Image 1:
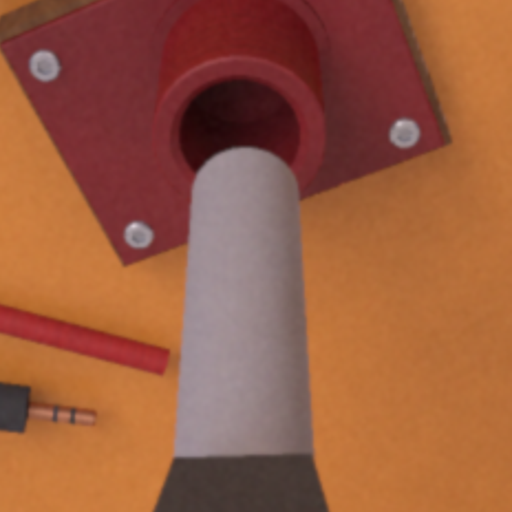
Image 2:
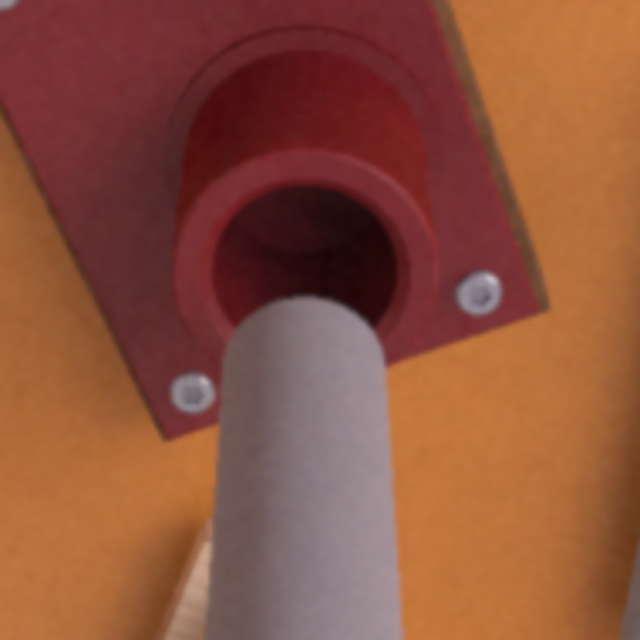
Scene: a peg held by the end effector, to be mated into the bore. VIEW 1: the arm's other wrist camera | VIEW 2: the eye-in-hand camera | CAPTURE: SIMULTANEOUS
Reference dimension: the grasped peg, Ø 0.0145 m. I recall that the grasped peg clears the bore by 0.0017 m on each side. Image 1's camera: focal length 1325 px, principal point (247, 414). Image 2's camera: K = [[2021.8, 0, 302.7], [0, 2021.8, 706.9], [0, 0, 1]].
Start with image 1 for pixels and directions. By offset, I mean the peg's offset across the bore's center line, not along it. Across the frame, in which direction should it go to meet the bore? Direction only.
left

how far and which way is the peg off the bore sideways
1 mm right
